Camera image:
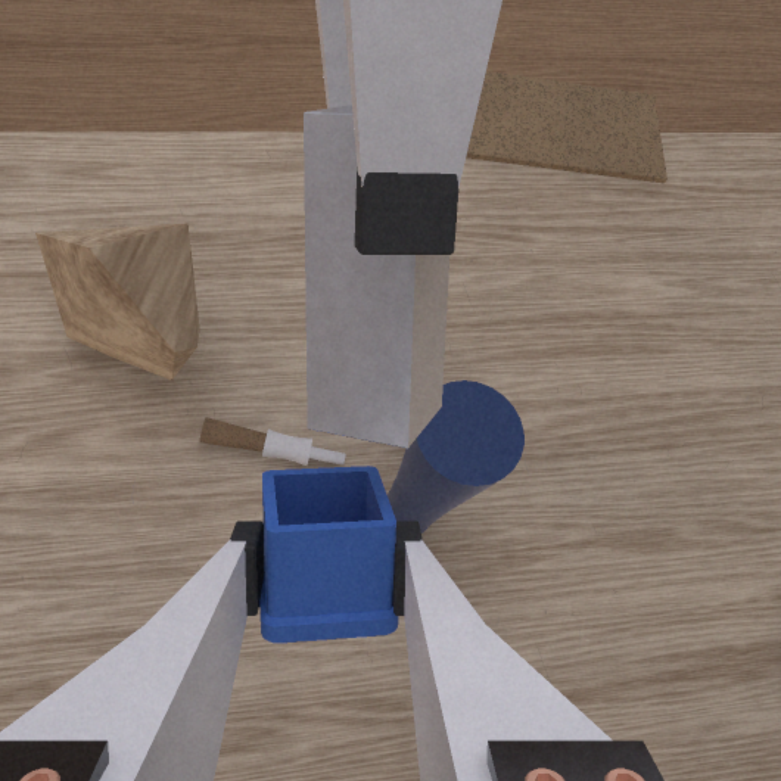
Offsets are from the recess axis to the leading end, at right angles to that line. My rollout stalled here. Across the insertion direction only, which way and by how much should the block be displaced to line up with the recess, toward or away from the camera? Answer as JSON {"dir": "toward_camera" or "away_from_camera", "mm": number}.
{"dir": "away_from_camera", "mm": 5.0}
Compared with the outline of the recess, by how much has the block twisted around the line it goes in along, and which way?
Clockwise, 31°.
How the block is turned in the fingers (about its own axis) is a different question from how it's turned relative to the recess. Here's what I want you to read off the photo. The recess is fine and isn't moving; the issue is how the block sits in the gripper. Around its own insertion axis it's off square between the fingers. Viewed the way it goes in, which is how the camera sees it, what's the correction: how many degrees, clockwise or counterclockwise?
31 degrees counterclockwise
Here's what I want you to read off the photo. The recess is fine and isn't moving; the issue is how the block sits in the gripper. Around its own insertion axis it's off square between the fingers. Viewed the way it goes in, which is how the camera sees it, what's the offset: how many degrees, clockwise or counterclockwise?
31 degrees clockwise
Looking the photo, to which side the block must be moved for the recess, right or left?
Left
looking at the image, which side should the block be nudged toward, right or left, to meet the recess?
left
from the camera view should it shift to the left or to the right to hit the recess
to the left
